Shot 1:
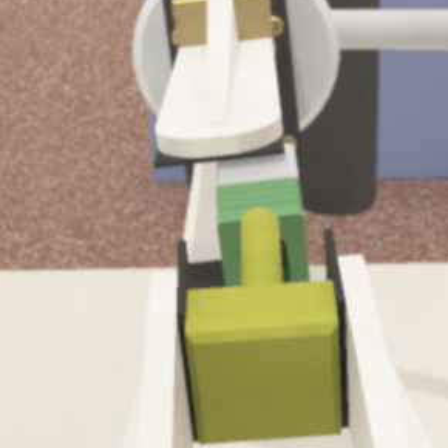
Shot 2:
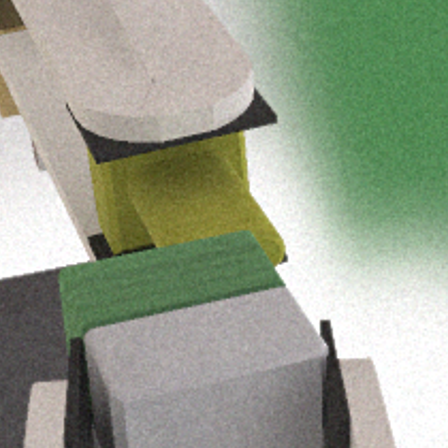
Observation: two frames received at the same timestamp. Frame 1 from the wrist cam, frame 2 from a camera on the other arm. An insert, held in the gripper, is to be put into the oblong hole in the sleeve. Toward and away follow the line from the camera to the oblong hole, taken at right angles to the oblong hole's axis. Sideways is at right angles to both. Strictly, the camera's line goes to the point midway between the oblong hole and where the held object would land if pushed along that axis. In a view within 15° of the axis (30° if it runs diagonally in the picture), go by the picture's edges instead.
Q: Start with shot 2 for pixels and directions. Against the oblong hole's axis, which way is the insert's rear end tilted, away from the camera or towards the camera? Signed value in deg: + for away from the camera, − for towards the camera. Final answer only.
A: 1.2
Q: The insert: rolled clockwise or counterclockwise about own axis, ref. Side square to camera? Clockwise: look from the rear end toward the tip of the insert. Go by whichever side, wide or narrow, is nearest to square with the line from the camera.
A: Counterclockwise
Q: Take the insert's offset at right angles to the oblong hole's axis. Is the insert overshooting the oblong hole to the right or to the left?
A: right
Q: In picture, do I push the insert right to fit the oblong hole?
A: No
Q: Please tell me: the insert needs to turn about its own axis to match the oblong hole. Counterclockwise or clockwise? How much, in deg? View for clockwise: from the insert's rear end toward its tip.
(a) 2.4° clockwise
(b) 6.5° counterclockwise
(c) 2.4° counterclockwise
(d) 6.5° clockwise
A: c
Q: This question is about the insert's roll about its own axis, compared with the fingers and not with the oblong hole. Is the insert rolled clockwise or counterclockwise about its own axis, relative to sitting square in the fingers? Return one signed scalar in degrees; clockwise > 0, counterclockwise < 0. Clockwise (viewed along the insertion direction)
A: 0.0
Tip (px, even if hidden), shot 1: (261, 241)
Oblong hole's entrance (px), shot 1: (266, 272)
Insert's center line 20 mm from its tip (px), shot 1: (264, 322)
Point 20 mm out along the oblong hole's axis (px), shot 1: (272, 353)
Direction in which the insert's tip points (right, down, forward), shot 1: [-0.06, -0.49, 0.87]
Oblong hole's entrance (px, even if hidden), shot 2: (161, 302)
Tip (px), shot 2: (232, 263)
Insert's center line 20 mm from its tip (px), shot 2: (184, 187)
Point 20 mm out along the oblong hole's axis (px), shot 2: (117, 217)
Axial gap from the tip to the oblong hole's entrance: 4.8 mm
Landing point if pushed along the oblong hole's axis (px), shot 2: (245, 284)
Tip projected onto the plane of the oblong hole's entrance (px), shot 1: (259, 224)
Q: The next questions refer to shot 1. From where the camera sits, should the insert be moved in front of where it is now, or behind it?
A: behind
